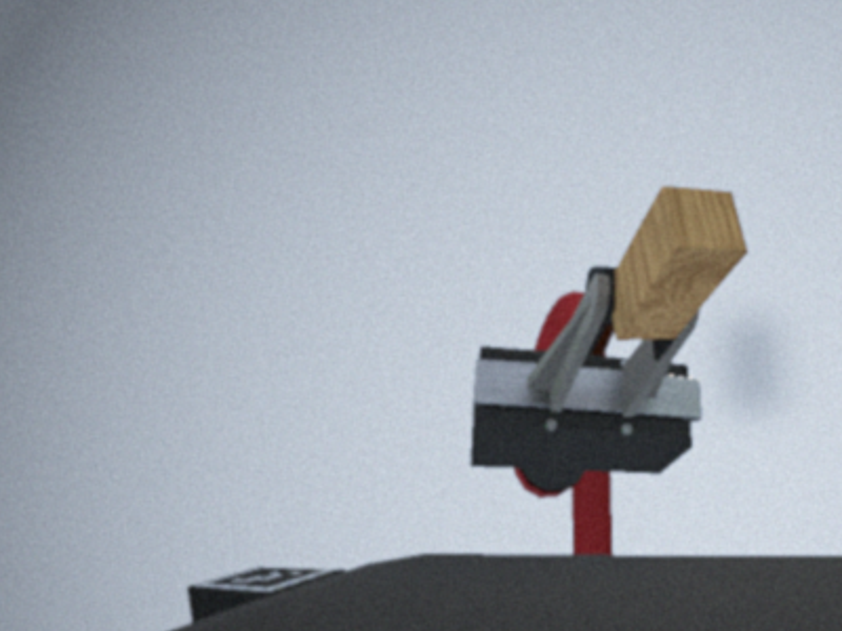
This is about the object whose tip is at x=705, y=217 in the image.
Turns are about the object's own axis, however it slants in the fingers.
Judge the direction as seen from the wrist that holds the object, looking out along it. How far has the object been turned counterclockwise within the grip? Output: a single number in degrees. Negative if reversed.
-10
